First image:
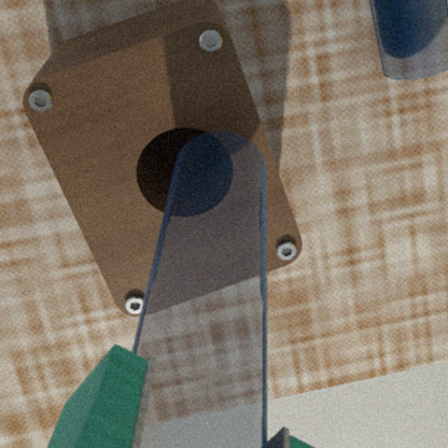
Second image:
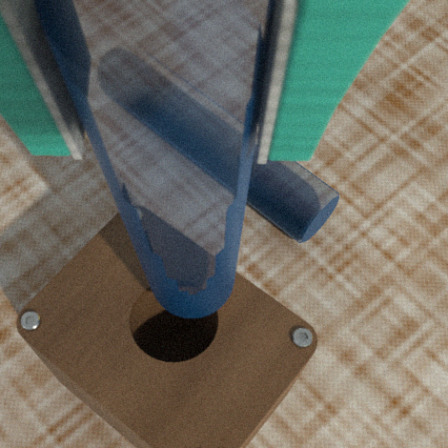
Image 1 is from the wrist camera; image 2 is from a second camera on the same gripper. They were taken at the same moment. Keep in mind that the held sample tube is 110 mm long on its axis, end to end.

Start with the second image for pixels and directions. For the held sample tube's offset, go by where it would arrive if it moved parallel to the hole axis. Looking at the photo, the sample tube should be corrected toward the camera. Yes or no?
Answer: Yes

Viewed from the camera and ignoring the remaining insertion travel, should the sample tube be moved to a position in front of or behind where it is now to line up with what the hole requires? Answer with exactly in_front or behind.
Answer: in_front

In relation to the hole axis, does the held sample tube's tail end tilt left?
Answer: yes

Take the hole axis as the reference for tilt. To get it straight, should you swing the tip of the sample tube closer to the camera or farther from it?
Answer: closer

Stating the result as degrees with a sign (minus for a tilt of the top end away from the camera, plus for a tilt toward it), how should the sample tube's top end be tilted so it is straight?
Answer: -10°

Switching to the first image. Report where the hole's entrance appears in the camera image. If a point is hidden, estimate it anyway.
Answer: x=185, y=173

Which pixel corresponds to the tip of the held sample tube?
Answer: x=221, y=170

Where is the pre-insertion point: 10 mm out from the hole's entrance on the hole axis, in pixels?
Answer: x=185, y=186

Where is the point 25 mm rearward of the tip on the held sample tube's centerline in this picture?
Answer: x=215, y=221

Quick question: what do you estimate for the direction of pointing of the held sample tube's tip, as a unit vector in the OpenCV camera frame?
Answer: [0.00, -0.44, 0.90]

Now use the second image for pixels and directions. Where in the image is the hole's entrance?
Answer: x=173, y=319

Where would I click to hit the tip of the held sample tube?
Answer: x=192, y=278

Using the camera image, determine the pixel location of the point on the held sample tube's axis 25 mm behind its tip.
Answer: x=188, y=250

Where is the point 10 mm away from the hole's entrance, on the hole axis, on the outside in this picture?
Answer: x=172, y=307

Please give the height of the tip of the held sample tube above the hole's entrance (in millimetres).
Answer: 10.6

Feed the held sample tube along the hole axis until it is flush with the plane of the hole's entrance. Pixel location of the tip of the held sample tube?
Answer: x=192, y=293

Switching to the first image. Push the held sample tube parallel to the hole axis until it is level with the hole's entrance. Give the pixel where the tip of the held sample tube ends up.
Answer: x=218, y=156

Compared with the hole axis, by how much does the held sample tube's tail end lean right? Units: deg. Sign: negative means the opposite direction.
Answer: -8

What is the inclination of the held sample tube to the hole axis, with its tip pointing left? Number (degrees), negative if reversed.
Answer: -8
